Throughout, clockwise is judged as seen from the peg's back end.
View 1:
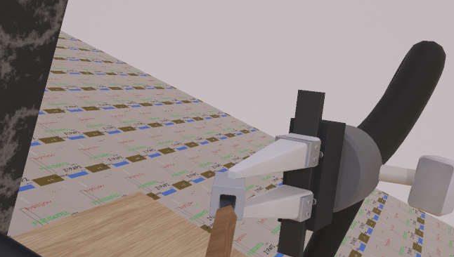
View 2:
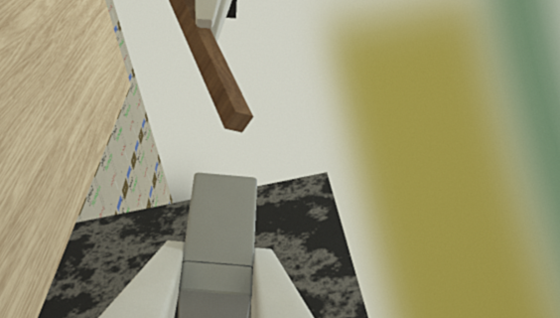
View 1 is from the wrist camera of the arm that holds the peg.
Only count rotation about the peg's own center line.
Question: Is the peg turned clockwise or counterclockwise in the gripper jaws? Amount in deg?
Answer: 31° counterclockwise
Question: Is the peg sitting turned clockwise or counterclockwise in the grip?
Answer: counterclockwise
